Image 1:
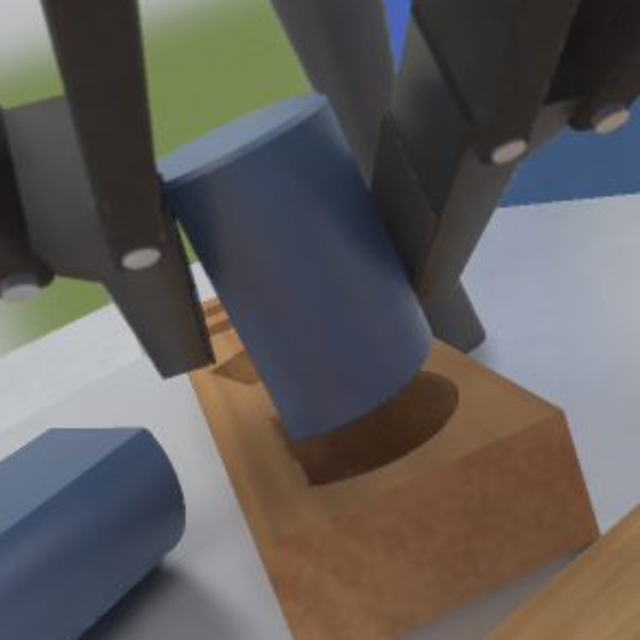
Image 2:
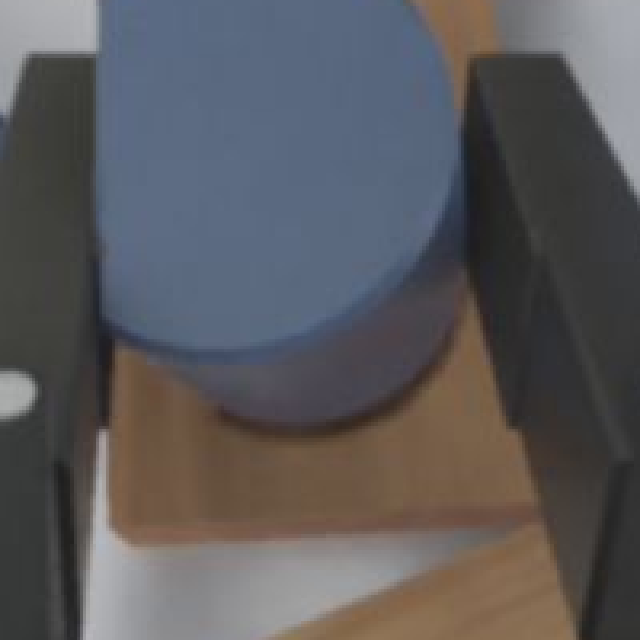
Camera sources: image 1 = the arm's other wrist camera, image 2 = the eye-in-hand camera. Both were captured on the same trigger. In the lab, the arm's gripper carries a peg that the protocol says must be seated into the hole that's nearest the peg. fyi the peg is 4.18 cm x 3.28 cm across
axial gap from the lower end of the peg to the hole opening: 10 mm
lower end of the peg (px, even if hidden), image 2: (294, 248)

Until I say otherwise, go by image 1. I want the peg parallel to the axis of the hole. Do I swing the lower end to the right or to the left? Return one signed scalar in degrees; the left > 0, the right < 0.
6

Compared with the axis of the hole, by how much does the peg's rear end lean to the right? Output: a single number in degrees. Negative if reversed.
-6

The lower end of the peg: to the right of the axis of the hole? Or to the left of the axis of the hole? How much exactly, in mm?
0 mm
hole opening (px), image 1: (347, 423)
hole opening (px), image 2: (296, 270)
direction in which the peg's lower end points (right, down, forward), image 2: [0.19, 0.34, 0.92]
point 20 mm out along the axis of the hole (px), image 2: (292, 223)
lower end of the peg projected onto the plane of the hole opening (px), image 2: (295, 270)
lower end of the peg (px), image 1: (331, 378)

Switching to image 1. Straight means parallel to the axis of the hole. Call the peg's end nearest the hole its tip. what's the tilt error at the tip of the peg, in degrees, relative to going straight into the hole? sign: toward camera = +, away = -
-5°

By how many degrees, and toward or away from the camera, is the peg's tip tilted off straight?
5 degrees, away from the camera.
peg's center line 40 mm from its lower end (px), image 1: (239, 192)
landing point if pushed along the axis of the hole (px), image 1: (347, 423)
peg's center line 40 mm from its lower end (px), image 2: (239, 157)

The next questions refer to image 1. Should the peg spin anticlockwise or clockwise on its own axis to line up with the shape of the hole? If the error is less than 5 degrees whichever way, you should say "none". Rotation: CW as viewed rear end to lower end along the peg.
none
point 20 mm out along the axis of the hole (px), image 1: (314, 329)

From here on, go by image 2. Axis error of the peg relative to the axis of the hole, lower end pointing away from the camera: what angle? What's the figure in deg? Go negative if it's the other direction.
4

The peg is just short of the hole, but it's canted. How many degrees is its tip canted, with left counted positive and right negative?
-7°

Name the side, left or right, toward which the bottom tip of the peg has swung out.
right
